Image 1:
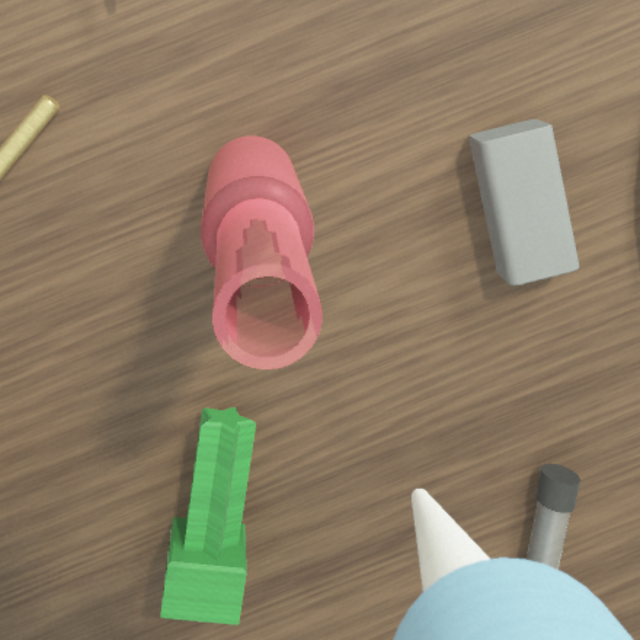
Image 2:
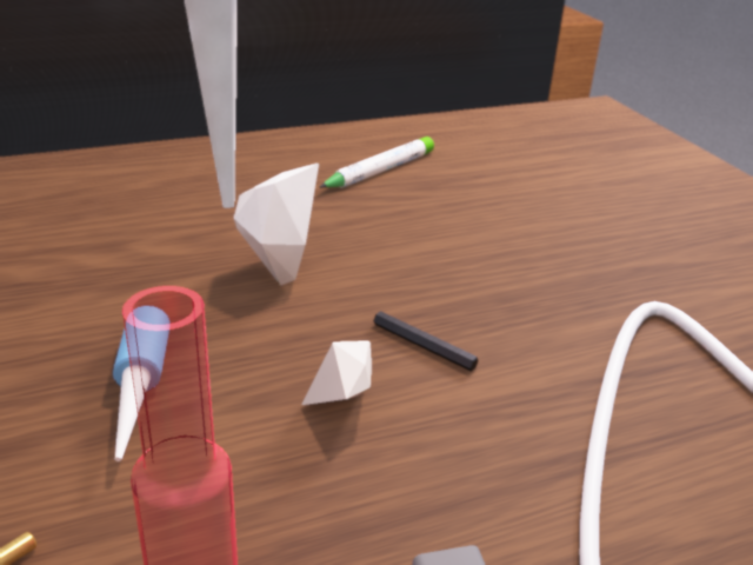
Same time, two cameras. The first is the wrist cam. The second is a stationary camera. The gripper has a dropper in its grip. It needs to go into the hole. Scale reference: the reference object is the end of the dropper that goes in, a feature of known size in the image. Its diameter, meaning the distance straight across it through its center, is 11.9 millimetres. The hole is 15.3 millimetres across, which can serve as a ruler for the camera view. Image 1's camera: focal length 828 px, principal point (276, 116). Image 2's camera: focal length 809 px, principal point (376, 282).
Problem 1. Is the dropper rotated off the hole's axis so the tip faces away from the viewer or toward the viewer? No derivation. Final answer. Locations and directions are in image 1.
away
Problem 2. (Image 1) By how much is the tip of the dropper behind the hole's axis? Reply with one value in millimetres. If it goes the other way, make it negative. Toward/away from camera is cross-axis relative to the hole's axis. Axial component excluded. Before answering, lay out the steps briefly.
Image 1: tip at (419, 497), hole at (267, 317)
Image 2: tip at (228, 206), hole at (163, 307)
Let g be the gap along the axis, d the offset away from image 1's camera, and s the offset to the right in image 1
s ≈ 16.0 mm
In image 1 it looks 27.2 mm out along the axis: 0.36 g + 0.92 d - 0.13 s = 27.2
In image 2 it looks 19.9 mm out along the axis: 0.83 g - 0.55 d - 0.01 s = 19.9
Solving: g = 35.9 mm, d = 17.8 mm
Answer: 17.8
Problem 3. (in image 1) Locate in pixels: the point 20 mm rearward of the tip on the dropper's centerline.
(444, 548)
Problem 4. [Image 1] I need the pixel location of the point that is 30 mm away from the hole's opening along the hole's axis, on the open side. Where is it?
(276, 393)
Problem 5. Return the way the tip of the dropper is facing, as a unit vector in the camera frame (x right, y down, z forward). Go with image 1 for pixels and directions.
[0.03, 0.15, 0.99]
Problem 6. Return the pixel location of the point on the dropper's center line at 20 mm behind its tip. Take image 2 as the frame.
(220, 111)
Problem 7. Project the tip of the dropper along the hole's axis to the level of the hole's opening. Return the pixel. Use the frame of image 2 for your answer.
(236, 341)
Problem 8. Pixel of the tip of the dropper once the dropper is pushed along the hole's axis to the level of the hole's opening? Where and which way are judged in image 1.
(375, 383)
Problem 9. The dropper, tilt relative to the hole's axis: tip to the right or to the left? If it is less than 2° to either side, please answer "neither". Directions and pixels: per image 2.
neither
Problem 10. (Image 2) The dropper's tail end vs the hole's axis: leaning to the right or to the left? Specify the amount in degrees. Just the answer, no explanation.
1° left
